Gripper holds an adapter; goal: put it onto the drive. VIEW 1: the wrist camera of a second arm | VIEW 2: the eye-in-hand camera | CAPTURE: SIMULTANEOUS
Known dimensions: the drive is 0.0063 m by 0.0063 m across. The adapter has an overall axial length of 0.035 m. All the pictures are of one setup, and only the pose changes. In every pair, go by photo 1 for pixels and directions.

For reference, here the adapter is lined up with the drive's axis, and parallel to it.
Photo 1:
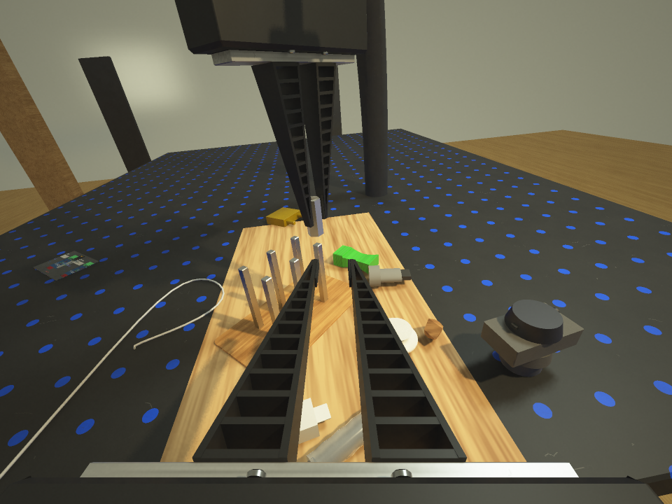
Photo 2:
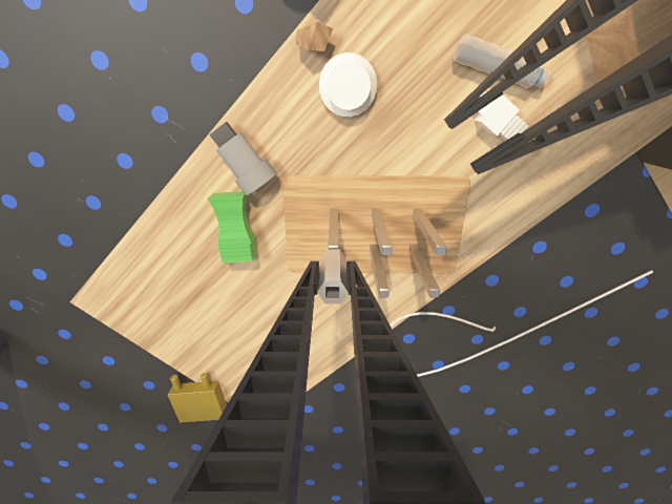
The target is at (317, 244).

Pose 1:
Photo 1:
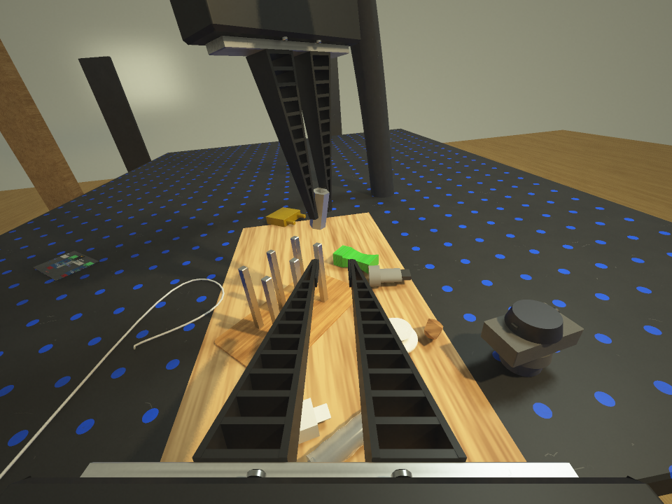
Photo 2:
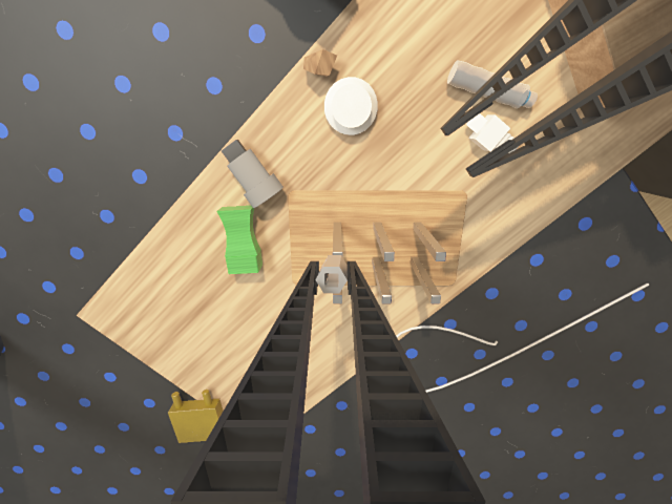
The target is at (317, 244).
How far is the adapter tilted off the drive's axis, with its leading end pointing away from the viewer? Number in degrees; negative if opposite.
7
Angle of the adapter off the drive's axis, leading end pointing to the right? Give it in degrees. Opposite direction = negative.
-11
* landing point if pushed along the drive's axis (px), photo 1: (319, 243)

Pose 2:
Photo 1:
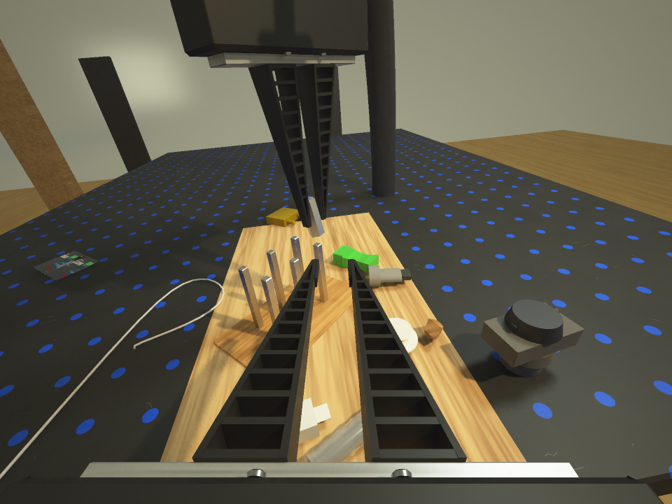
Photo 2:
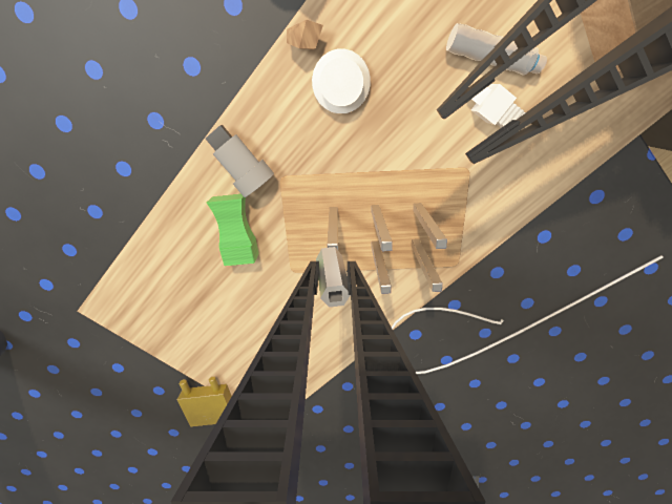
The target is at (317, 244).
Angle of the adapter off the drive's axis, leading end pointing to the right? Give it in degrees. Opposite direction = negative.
9
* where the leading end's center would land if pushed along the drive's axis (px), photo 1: (318, 243)

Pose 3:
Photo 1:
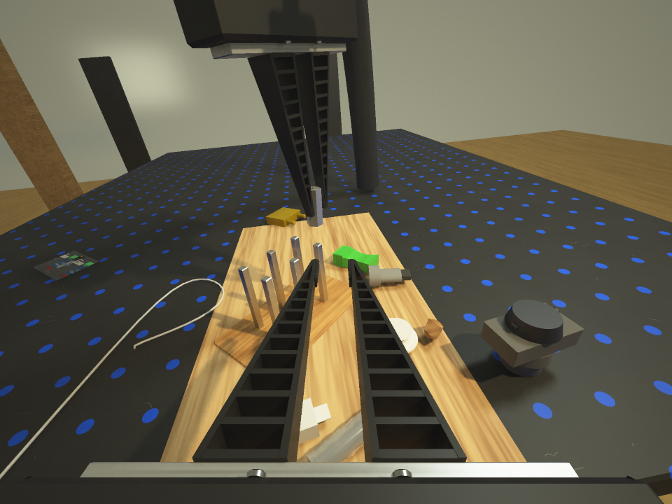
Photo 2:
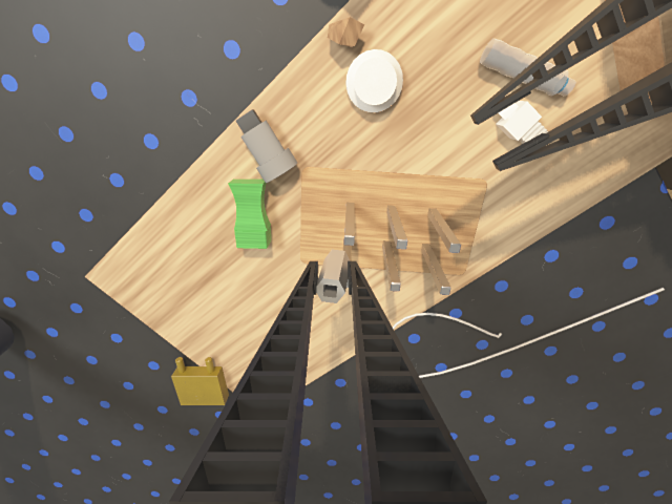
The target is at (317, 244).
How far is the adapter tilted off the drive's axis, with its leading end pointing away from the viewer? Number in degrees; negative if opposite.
-2
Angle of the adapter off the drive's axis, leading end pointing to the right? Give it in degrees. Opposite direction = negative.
-3
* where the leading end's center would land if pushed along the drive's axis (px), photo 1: (317, 240)

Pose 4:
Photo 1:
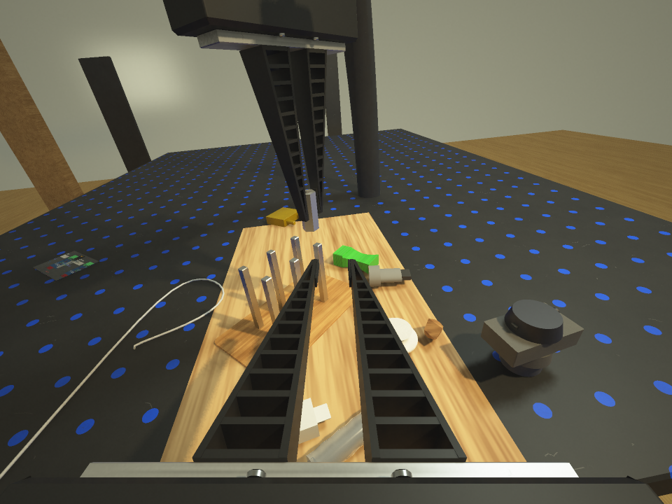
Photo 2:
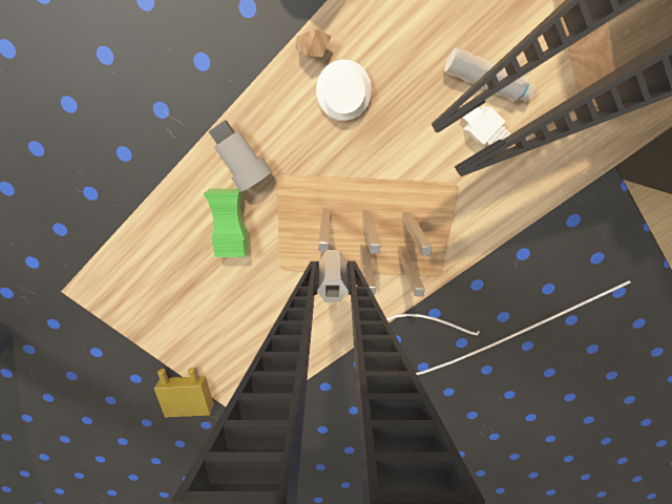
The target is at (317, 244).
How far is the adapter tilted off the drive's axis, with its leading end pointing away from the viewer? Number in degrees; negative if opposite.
1
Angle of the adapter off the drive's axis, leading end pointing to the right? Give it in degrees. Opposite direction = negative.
-1
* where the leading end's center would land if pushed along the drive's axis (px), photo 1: (313, 246)

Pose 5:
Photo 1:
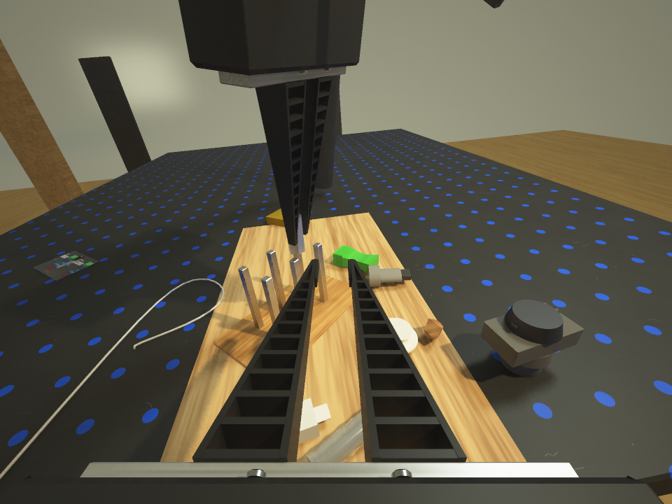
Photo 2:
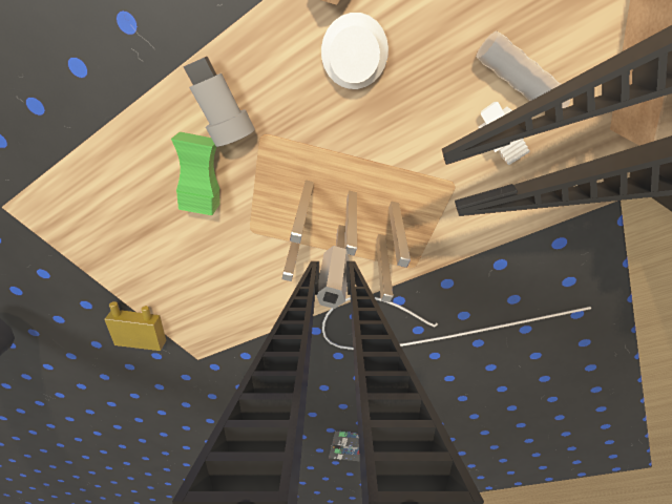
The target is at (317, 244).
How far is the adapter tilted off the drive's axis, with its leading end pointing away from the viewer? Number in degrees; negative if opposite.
-1
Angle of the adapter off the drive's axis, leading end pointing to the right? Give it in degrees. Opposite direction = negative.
-2
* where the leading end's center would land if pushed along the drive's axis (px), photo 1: (297, 255)
